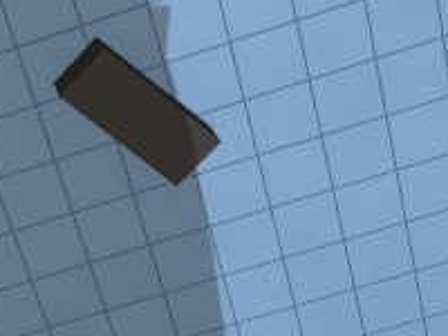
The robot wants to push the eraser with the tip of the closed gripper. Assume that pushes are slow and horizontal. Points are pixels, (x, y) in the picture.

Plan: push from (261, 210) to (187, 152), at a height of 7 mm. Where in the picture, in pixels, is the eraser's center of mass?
(136, 112)

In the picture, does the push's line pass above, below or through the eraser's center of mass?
Through it

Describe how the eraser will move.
It slides along with almost no turn.
